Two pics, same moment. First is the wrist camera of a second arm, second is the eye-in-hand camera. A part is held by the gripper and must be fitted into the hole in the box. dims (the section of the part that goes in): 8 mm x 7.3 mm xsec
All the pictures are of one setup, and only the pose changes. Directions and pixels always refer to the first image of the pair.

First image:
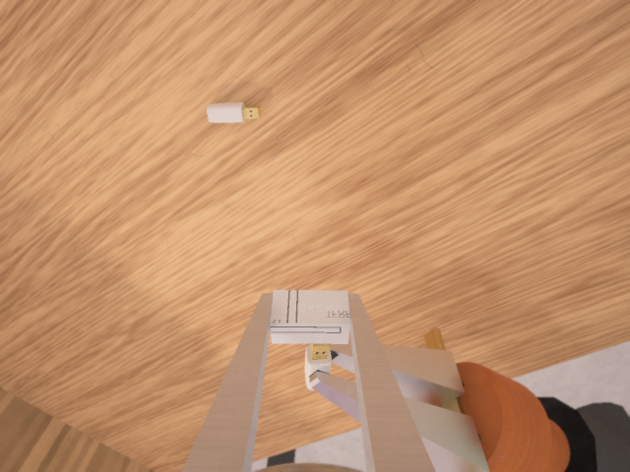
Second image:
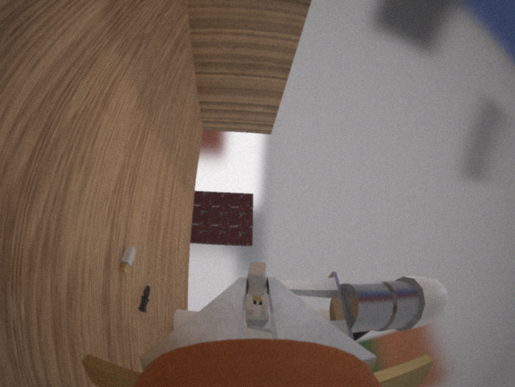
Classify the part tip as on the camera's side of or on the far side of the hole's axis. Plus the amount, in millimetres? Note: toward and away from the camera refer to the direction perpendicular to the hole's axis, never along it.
0 mm
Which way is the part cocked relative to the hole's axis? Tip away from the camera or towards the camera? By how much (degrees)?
0°
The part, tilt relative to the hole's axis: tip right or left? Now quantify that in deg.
right, 2°
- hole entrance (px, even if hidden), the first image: (317, 328)
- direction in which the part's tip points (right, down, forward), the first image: [0.05, -0.76, -0.65]

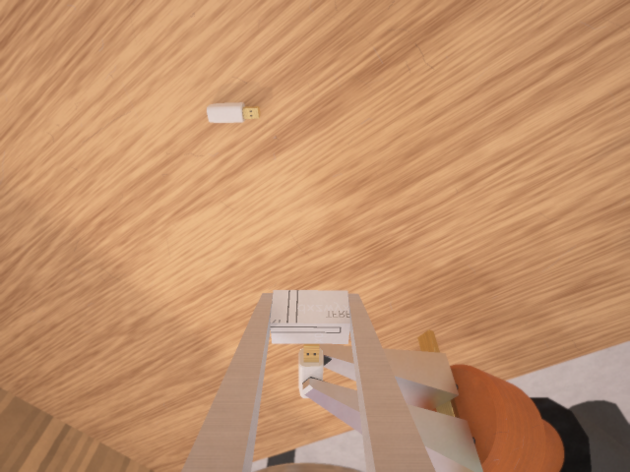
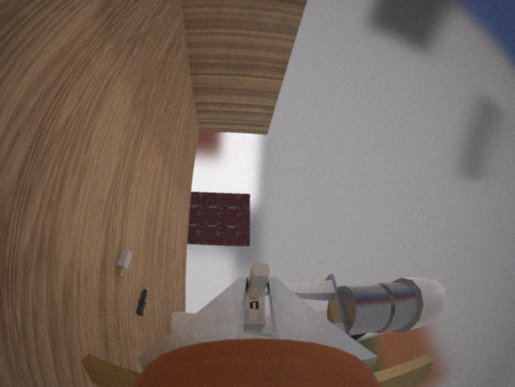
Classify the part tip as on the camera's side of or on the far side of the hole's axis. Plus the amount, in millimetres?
0 mm
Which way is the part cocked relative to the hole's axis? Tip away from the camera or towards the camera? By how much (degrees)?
away, 8°
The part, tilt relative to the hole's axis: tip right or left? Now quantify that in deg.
0°
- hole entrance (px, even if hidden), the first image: (317, 328)
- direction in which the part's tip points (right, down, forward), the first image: [0.02, -0.85, -0.53]

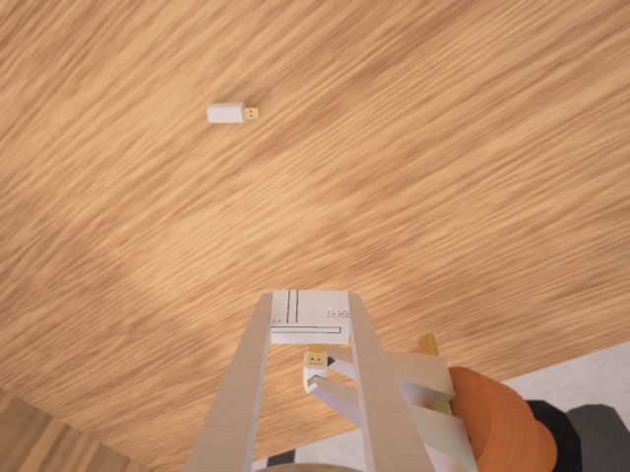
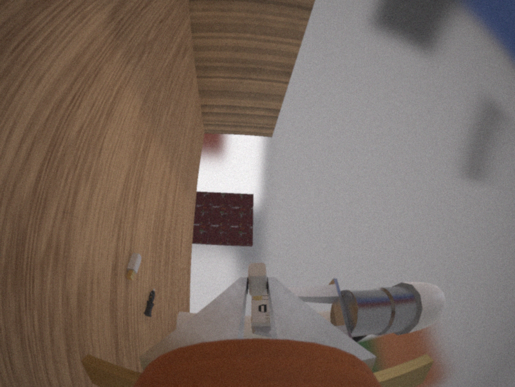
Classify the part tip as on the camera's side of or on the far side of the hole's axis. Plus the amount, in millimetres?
far side, 5 mm
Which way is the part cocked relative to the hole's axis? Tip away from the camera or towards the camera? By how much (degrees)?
0°
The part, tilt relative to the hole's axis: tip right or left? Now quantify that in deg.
0°
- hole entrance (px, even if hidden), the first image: (317, 328)
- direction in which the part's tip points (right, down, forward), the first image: [0.02, -0.76, -0.65]

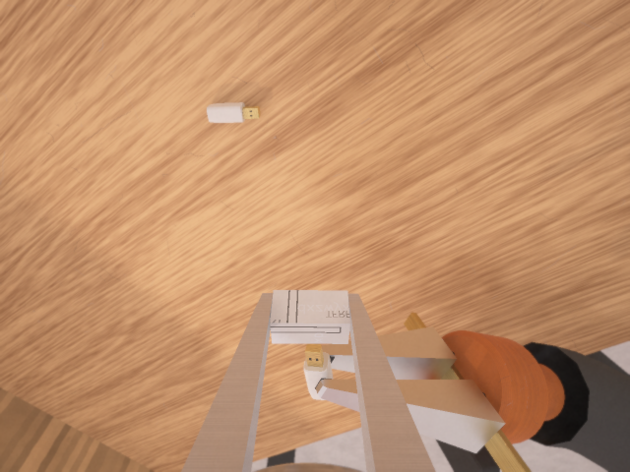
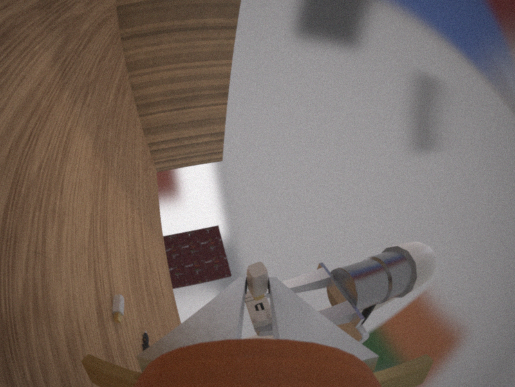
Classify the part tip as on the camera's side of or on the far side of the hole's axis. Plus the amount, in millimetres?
camera's side, 1 mm
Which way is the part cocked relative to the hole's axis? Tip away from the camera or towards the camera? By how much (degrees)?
away, 5°
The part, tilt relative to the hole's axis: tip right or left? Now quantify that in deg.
left, 8°
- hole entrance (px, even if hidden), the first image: (317, 328)
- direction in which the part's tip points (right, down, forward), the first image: [-0.12, -0.81, -0.57]
